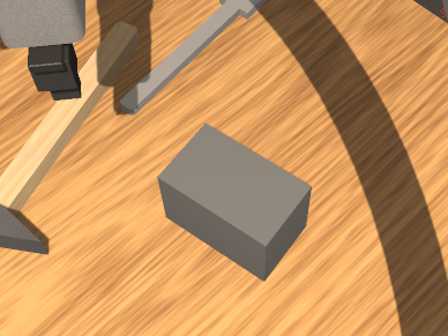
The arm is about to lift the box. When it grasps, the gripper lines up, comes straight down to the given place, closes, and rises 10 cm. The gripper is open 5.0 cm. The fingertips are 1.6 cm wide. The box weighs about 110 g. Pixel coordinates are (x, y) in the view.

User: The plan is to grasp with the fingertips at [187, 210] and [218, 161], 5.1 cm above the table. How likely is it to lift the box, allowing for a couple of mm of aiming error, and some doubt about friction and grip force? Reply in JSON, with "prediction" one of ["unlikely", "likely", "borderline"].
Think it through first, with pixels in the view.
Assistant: Way in: a finger hits the box at [209, 146].
Answer: {"prediction": "unlikely"}
